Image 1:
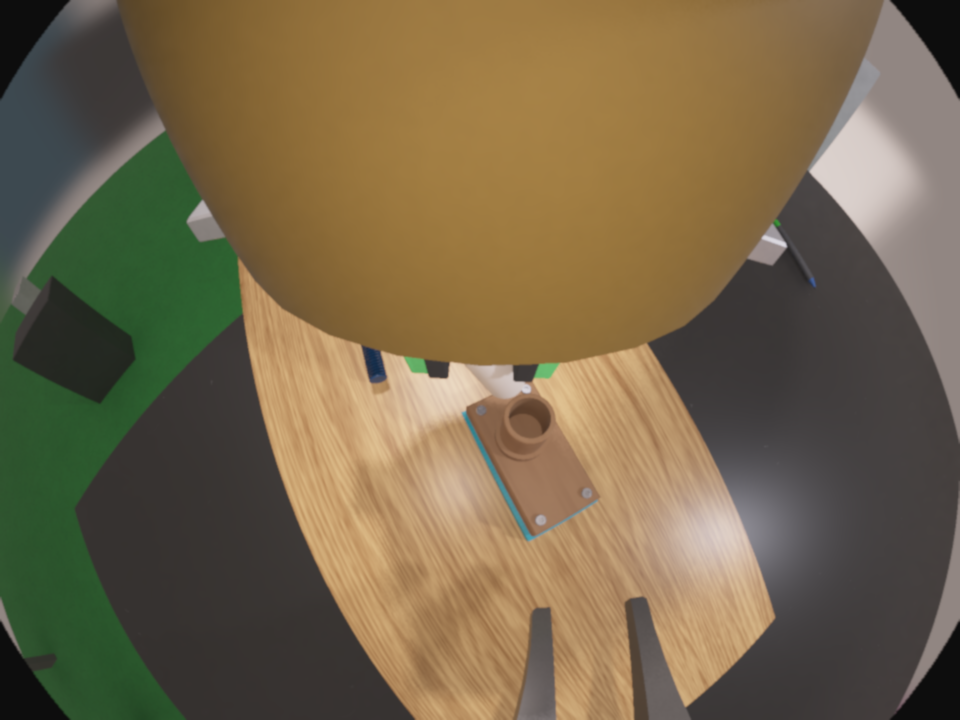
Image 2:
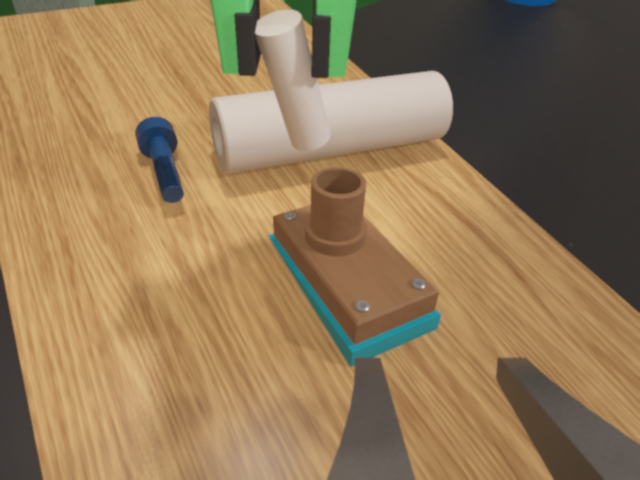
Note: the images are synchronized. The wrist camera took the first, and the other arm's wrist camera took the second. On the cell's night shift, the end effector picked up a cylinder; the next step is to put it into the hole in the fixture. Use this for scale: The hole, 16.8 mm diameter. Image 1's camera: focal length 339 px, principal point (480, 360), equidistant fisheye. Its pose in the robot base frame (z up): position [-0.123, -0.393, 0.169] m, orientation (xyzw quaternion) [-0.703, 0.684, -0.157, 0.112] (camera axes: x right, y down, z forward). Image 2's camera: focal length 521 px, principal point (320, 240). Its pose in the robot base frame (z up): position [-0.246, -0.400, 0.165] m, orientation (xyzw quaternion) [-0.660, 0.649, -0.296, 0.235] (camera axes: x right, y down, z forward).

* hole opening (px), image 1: (530, 417)
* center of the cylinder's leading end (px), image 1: (505, 378)
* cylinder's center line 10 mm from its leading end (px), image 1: (500, 370)
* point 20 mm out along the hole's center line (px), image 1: (539, 398)
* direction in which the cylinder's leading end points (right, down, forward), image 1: [0.23, 0.31, 0.92]
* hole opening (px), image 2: (338, 181)
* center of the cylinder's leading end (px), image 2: (310, 137)
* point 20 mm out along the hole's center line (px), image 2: (341, 133)
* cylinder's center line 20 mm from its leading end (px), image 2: (297, 92)
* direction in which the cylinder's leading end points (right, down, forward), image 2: [0.21, 0.63, 0.74]
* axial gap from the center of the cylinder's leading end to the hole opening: 12.1 mm
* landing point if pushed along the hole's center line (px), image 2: (310, 165)
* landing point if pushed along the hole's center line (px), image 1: (502, 390)
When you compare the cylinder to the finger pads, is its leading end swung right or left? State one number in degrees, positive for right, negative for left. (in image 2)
14.0
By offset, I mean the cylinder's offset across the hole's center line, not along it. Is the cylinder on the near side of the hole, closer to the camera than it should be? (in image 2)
No
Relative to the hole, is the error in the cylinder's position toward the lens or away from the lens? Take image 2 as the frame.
Away from the lens
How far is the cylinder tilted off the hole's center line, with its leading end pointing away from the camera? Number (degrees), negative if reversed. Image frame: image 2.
10.1
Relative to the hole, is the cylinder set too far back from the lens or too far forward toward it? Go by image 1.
Too far back from the lens, 7.3 mm.
